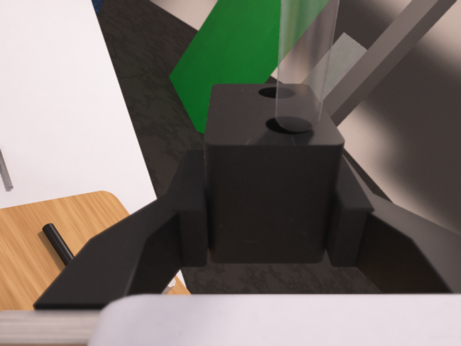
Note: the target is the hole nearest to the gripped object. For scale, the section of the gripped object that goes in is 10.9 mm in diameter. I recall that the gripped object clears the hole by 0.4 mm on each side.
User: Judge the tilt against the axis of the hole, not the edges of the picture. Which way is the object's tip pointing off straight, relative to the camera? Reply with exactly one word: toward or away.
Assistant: away
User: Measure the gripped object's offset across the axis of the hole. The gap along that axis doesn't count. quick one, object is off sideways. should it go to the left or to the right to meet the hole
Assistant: to the left
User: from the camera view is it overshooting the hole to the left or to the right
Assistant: to the right
